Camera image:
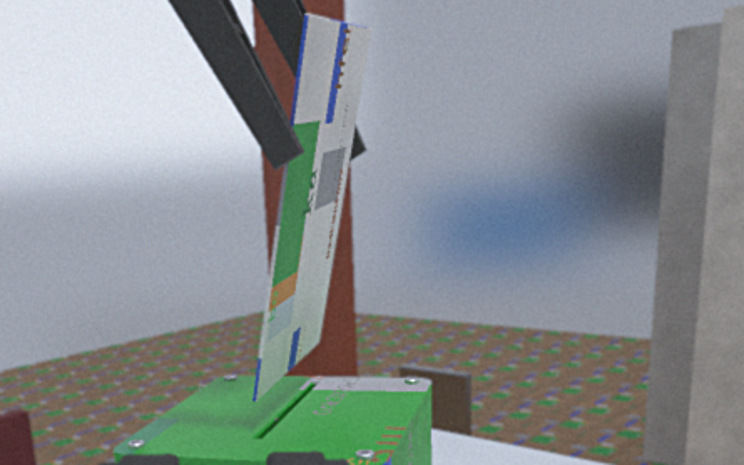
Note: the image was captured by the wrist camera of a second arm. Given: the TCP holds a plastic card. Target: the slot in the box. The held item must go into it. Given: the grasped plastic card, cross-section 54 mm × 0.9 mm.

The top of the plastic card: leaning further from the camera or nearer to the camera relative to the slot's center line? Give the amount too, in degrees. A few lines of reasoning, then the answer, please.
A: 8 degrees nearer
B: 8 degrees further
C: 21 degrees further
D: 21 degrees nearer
If it were straight, the plastic card would be seen about 77° from end-on
It's seen about 69° from end-on
Its top leans 77 - 69 = 8° nearer to the camera, so its bottom points further from the camera
=> A
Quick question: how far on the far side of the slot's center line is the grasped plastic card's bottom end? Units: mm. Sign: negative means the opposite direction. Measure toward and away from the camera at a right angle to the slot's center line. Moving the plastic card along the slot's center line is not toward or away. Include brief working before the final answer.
Bottom at (289, 369), slot at (289, 407)
Gap along the axis ≈ 9.9 mm
Pushed straight in, it lands at (291, 404)
Its miss has a component of 2.9 px further from the camera
Scale that way ≈ 0.99 px/mm
Offset = 2.9 / 0.99 = 2.9 mm
=> 2.9
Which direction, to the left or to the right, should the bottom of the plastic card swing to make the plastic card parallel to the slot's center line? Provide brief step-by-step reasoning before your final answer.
Bottom at (289, 369)
50 mm back along its center line: (317, 182)
If it were straight, that would be at (277, 178)
The difference has a component of 39.0 px to the right
At about 3.98 px/mm, that's 39.0 / 3.98 = 9.8 mm
Its top leans asin(9.8 / 50) = 11° that way, so its bottom points to the left
=> right
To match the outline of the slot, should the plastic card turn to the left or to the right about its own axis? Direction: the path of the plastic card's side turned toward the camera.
right
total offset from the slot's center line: 3.0 mm
